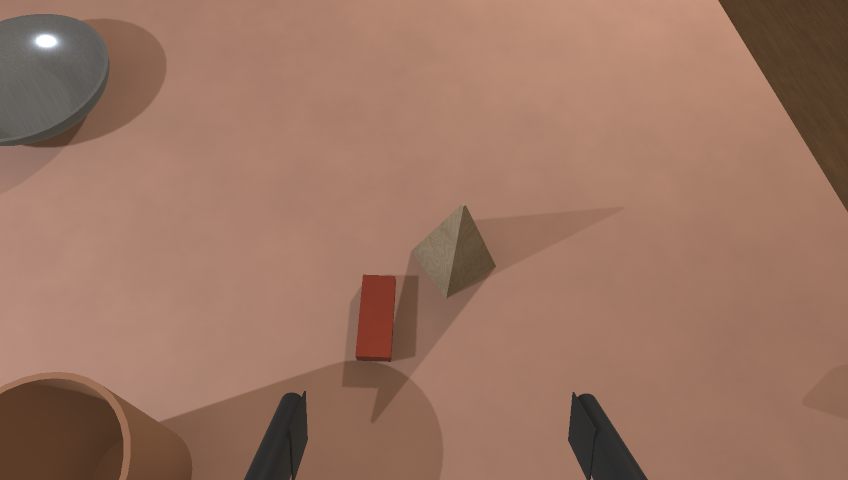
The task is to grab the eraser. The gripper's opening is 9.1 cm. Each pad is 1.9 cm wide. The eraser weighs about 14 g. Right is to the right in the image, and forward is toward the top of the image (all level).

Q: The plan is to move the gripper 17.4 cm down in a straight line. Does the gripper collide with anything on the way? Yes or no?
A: Yes
